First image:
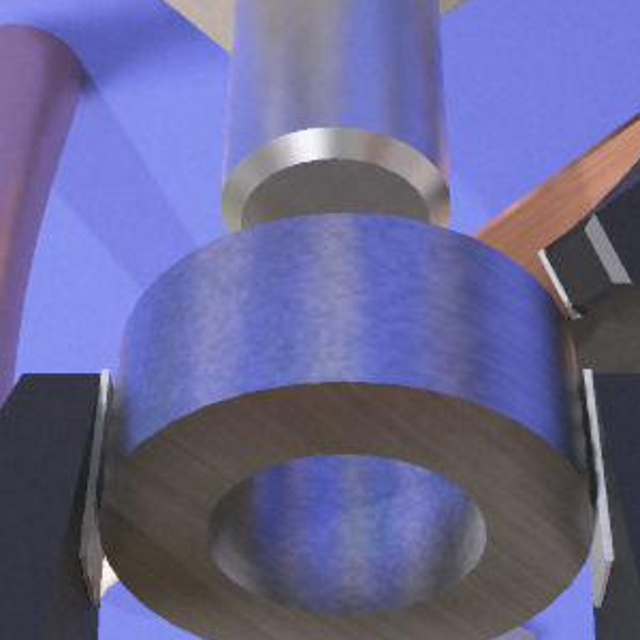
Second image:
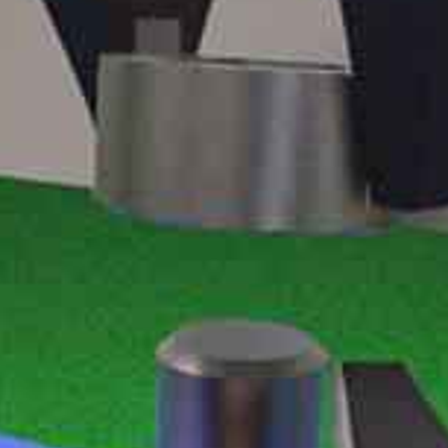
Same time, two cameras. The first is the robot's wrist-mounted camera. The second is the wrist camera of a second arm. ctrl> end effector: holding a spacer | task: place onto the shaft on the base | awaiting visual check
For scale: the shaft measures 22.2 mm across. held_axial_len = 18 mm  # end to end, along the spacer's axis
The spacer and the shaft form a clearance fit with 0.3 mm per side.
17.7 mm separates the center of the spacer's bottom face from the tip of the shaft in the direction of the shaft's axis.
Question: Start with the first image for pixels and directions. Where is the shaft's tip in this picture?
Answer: (335, 225)

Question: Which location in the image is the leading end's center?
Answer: (346, 372)

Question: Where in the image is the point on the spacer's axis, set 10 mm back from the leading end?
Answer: (346, 463)

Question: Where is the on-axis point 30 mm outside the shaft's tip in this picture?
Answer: (334, 489)

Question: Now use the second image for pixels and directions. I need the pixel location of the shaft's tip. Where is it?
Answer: (241, 338)

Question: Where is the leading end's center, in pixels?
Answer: (253, 205)

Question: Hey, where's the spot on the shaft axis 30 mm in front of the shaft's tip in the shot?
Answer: (250, 107)

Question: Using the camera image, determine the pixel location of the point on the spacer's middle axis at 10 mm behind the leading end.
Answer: (258, 126)

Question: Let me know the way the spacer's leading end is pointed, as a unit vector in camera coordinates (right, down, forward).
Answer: [-0.05, 0.97, 0.23]

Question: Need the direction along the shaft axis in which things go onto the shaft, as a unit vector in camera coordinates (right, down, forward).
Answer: [-0.02, 0.97, 0.26]

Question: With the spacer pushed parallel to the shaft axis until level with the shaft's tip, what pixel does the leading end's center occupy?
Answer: (247, 340)

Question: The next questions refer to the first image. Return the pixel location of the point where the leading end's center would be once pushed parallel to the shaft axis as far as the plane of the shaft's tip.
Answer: (346, 225)

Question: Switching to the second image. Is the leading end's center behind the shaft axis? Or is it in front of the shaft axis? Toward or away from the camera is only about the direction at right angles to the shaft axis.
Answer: in front

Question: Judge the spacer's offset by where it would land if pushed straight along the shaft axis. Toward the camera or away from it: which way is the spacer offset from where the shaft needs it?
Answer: Toward

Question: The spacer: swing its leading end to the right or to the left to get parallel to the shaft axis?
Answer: right

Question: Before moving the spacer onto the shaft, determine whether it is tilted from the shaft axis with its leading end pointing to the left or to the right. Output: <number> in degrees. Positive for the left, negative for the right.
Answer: +1.8

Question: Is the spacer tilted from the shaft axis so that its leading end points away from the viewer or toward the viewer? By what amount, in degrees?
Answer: 2.1 degrees toward

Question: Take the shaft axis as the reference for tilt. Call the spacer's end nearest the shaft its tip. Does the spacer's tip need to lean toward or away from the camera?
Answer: It needs to lean away from the camera.
